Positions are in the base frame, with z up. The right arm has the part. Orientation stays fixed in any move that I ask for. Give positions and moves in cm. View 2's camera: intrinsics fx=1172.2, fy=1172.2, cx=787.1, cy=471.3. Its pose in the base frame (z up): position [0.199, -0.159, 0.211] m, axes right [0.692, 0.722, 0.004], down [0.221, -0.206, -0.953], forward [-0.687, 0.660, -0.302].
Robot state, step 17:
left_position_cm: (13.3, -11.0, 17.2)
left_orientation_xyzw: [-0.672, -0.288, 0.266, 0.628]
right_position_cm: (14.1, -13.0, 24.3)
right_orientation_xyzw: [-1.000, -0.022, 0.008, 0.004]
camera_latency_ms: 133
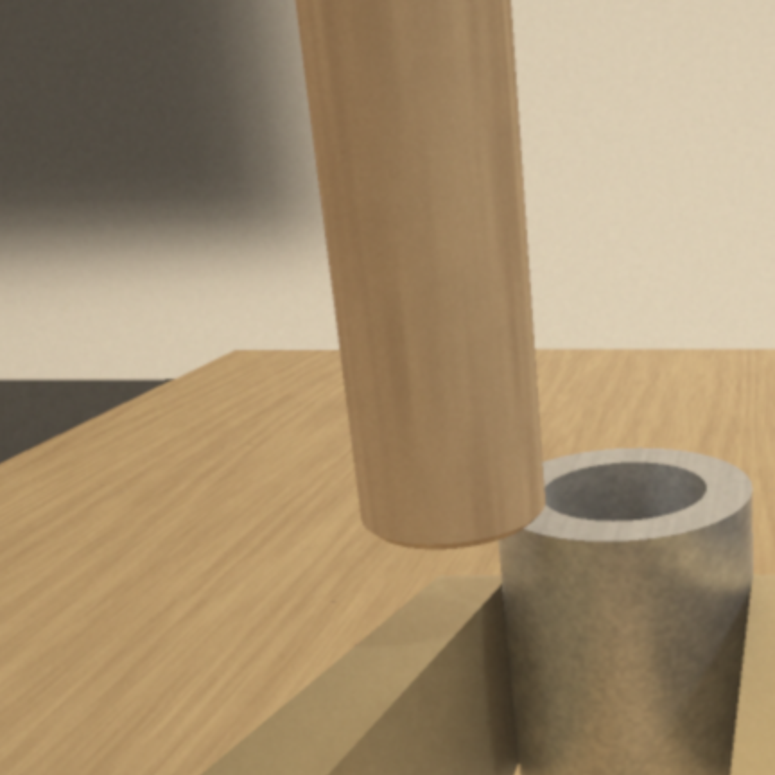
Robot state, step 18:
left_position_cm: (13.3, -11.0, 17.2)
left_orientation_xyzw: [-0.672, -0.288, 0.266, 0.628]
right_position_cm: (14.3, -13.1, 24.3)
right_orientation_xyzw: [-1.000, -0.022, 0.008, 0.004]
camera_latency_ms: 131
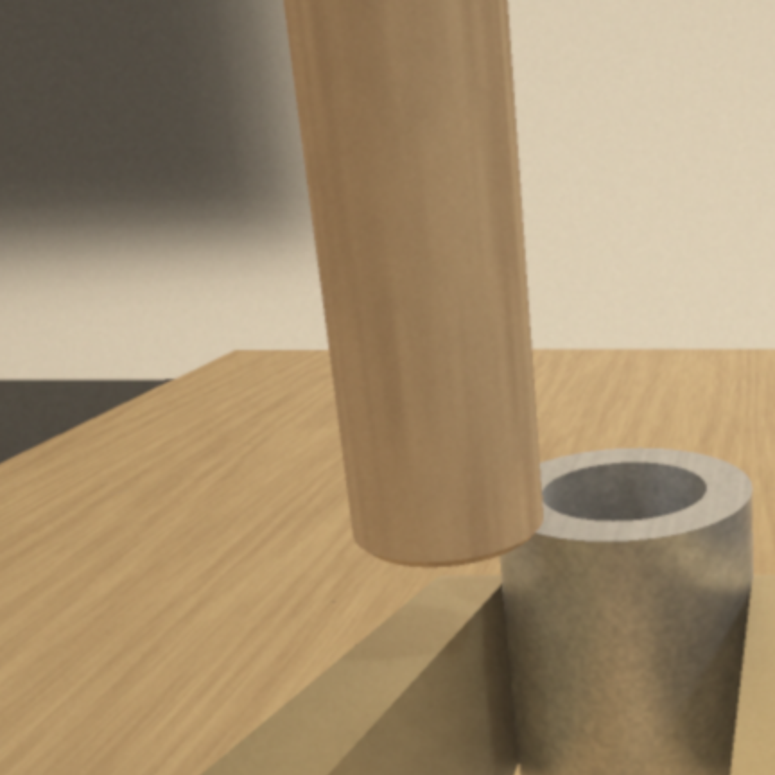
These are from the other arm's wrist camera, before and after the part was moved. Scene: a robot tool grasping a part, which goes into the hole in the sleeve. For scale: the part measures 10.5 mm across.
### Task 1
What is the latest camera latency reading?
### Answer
131 ms

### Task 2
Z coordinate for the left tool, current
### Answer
17.2 cm

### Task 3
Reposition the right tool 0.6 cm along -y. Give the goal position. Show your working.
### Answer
Now at (14.3, -13.1, 24.3)
Move by (0.0, -0.6, 0.0)
x: 14.3 + 0.0 = 14.3
y: -13.1 - 0.6 = -13.7
z: 24.3 + 0.0 = 24.3
Final answer: (14.3, -13.7, 24.3)
